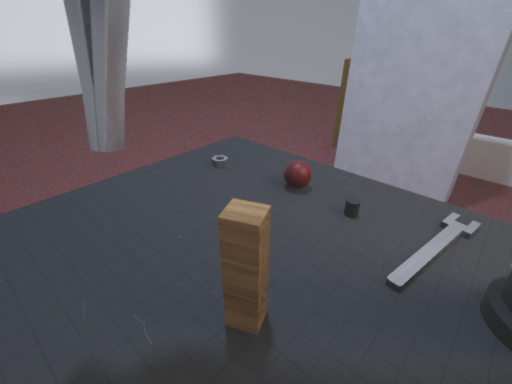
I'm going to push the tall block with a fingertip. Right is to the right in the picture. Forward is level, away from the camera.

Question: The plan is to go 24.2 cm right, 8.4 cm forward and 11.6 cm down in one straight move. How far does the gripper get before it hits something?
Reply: All the way
